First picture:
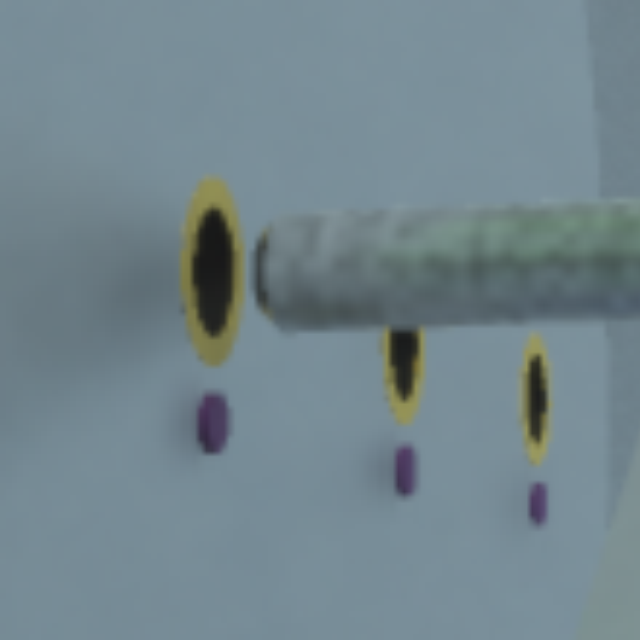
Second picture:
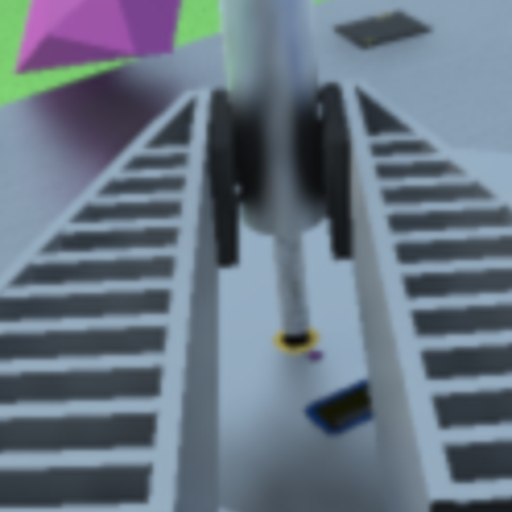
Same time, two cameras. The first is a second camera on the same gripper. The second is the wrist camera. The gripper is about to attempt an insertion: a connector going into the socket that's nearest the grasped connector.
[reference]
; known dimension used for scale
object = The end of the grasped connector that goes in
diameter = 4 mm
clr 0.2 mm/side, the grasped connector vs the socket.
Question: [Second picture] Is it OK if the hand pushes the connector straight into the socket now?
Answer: Yes. It's lined up and straight, so slide it straight in.
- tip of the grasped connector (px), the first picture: [266, 273]
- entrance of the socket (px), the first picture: [213, 271]
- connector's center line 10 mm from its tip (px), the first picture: [565, 262]
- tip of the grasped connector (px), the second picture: [295, 328]
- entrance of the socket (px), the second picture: [296, 338]
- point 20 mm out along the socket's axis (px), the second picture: [284, 211]
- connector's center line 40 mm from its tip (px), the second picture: [270, 52]
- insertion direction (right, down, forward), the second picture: [0.04, 0.86, 0.51]
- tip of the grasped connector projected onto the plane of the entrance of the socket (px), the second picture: [296, 339]
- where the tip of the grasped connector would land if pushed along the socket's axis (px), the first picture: [212, 275]
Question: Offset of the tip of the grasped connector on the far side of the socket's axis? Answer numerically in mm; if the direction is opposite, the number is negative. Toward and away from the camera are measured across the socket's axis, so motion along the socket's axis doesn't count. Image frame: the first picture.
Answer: 0
